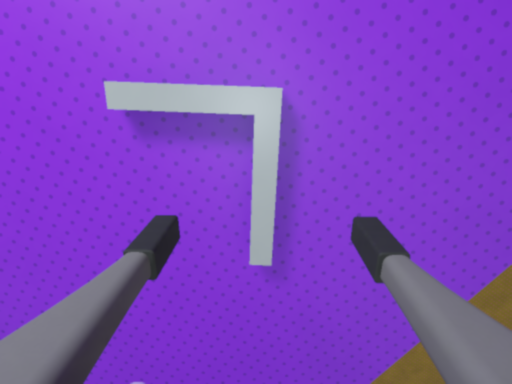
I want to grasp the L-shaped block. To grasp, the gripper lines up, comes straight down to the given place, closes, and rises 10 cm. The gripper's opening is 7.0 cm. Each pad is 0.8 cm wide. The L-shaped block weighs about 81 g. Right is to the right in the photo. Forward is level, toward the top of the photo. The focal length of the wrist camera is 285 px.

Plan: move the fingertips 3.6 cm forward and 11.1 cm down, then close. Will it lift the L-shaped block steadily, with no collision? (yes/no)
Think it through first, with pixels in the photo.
Open fingertips: (217, 114) and (313, 114)
Their height above the table: 0.9 cm
Way in: a finger hits the L-shaped block at (213, 108).
Answer: no

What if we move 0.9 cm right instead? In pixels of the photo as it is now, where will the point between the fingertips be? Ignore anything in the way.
(285, 228)

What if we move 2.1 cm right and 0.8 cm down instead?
(314, 220)
